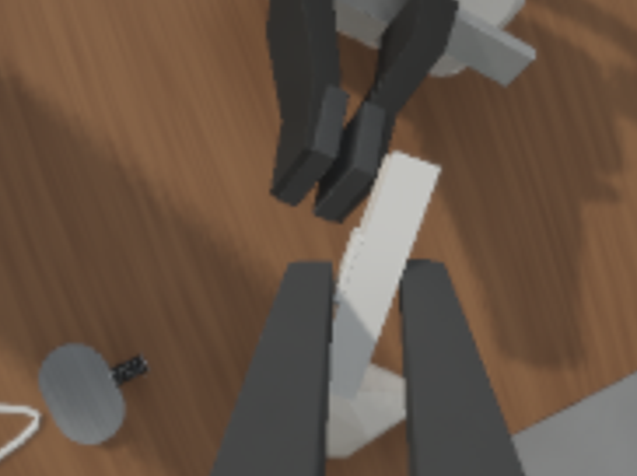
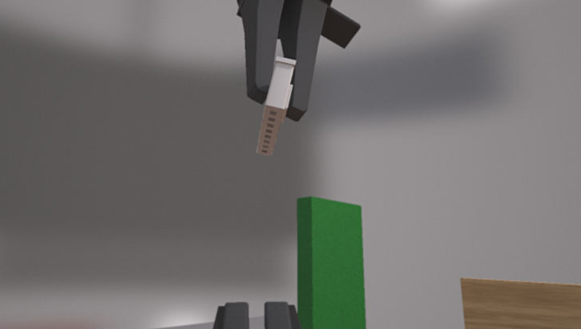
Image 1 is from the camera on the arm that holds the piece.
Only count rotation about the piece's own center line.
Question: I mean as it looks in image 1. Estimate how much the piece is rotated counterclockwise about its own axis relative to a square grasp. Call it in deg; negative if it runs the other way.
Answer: -20

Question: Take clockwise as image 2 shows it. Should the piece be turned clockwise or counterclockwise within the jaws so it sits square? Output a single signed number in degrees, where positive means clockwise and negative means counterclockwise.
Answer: 20
